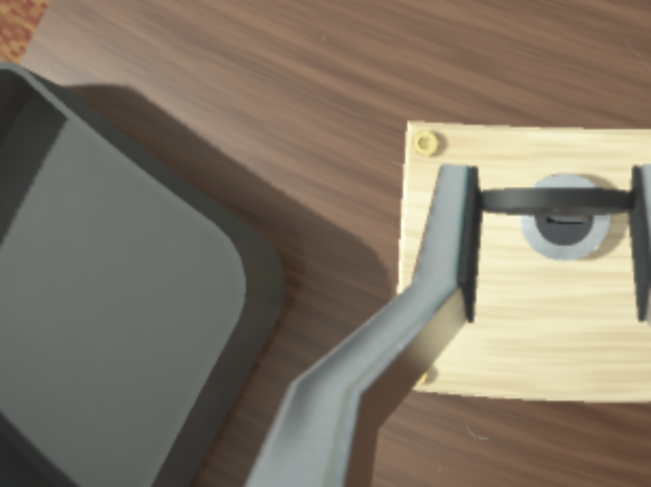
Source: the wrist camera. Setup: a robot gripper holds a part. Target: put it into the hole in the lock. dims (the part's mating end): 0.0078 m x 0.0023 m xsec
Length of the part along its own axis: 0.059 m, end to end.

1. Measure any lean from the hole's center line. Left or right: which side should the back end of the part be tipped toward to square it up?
Right

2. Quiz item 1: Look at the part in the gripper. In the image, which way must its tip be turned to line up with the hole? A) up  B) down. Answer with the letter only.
A

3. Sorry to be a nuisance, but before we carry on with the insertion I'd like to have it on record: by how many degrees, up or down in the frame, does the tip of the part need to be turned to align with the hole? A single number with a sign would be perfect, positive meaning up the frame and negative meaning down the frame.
+4°

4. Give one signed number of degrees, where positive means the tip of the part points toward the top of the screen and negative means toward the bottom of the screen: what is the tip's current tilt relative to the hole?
-4

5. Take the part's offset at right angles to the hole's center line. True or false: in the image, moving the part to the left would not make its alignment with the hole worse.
True

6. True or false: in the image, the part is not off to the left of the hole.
True
